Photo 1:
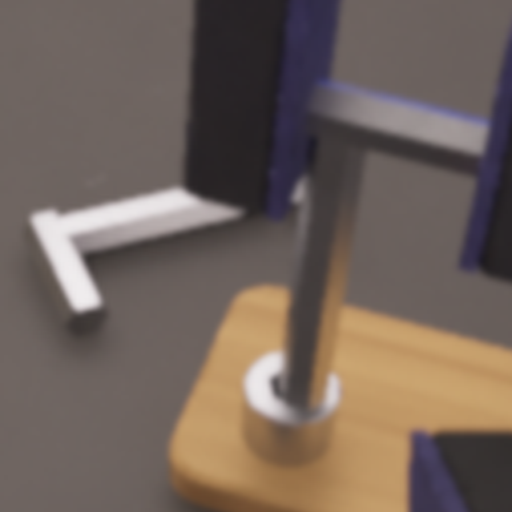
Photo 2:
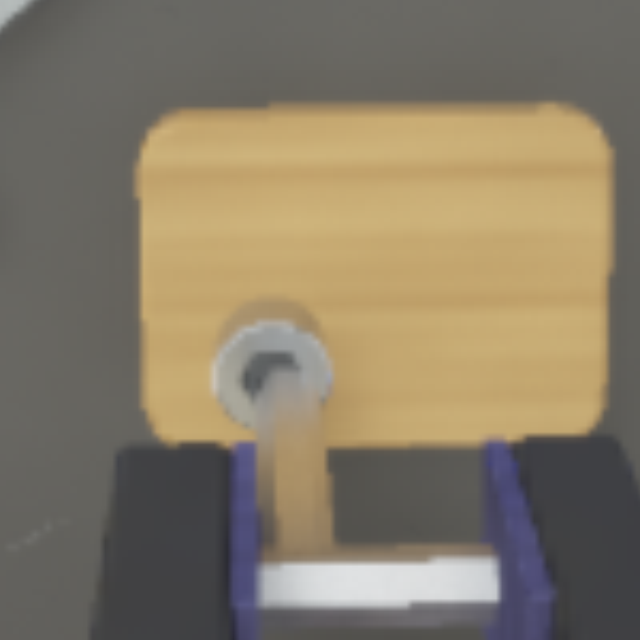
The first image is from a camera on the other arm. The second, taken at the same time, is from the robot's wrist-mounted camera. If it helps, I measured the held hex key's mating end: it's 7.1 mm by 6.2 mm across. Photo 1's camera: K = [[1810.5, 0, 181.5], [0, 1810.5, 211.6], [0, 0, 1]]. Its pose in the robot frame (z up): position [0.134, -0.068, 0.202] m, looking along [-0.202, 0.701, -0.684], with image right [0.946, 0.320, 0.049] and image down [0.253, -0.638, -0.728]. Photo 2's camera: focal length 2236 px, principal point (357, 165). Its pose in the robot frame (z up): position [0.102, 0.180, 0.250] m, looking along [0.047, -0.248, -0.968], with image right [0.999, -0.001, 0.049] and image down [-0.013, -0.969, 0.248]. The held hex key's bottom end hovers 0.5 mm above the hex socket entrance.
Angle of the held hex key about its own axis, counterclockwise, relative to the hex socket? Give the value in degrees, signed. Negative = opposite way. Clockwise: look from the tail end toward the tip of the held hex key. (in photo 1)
0
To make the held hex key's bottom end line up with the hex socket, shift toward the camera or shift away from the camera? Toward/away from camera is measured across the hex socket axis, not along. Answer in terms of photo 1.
away
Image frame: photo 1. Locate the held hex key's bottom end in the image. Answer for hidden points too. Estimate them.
(301, 394)
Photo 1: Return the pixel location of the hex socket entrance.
(292, 385)
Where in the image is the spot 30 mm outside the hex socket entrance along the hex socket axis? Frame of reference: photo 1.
(314, 227)
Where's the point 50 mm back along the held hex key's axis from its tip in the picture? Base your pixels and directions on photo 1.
(342, 113)
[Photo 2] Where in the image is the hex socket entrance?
(272, 379)
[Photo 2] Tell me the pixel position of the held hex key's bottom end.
(288, 393)
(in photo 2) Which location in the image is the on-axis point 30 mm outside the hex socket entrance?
(276, 484)
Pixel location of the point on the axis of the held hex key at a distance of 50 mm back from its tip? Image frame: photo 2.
(298, 588)
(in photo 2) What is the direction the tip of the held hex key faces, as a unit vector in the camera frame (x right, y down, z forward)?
[-0.05, -0.25, 0.97]
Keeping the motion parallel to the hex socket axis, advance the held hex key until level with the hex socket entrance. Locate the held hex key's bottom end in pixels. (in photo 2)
(287, 392)
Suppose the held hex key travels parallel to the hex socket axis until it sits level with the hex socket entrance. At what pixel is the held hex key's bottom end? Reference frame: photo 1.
(301, 397)
